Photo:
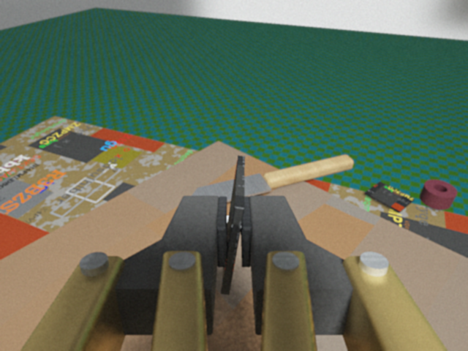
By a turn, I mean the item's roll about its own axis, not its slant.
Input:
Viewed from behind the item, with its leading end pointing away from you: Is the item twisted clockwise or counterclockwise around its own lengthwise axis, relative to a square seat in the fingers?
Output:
Clockwise
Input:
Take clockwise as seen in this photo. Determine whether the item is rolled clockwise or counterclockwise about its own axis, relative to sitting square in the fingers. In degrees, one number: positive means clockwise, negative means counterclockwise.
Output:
8
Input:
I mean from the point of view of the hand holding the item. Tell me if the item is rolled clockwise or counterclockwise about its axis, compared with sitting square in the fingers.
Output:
Clockwise
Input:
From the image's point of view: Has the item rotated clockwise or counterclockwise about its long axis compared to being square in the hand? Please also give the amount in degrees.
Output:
8° clockwise
